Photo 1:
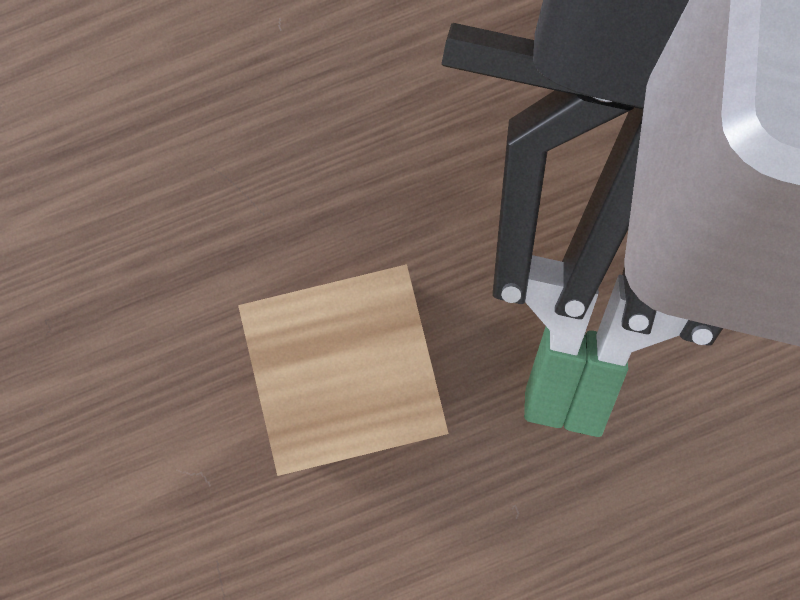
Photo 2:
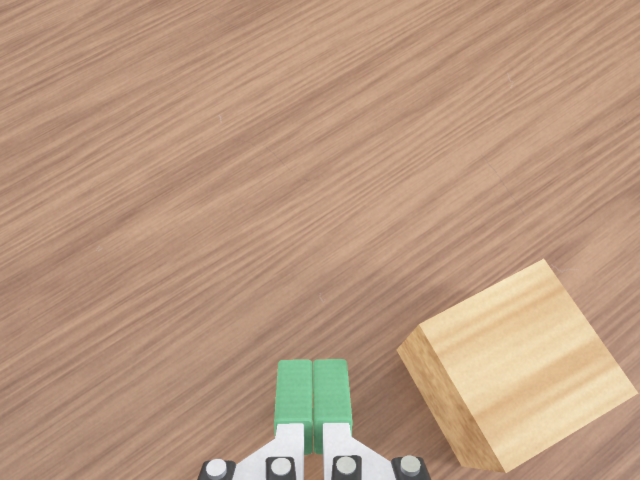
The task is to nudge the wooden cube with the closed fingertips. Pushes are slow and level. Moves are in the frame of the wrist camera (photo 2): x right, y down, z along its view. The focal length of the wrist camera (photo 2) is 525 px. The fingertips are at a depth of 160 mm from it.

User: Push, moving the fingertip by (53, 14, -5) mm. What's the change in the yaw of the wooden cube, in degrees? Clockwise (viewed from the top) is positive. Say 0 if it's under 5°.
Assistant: -33

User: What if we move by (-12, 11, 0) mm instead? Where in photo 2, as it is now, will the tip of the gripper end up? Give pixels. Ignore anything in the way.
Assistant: (273, 412)

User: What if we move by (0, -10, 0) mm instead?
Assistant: (312, 341)

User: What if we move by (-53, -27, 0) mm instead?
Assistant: (137, 289)

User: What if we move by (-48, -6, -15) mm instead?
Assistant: (136, 370)
